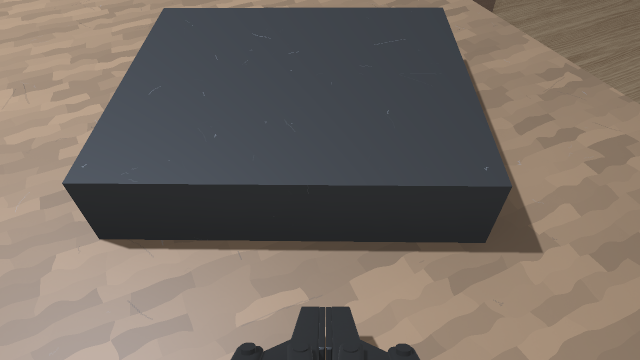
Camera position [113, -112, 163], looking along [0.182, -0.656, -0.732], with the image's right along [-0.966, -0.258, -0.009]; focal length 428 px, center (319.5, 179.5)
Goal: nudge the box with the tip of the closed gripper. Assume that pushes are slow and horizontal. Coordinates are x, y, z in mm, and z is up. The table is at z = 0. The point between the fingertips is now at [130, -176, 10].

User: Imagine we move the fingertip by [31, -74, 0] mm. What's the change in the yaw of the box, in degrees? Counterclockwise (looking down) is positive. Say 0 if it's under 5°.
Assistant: 0

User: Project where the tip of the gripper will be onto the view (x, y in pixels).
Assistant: [300, 175]
